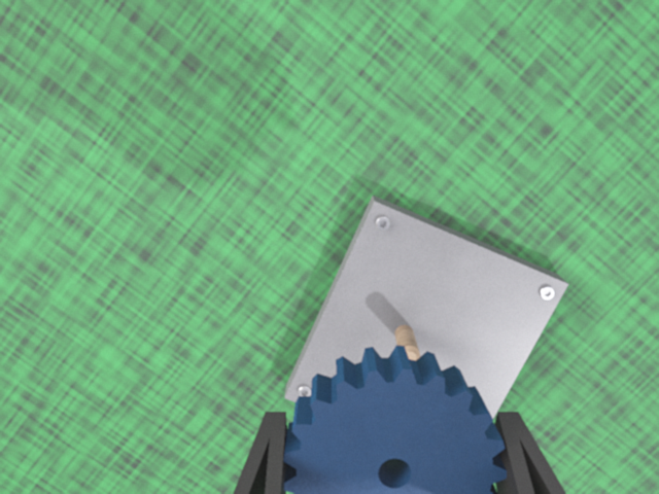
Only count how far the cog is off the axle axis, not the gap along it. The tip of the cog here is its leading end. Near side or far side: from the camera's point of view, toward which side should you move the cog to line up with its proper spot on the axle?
Far side

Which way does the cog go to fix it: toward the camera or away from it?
Away from the camera, 10.4 mm.

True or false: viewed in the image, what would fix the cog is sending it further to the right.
True

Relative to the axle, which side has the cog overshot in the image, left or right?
Left

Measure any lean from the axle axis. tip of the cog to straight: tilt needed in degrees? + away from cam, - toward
-2.8°

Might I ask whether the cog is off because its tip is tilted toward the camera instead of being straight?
No
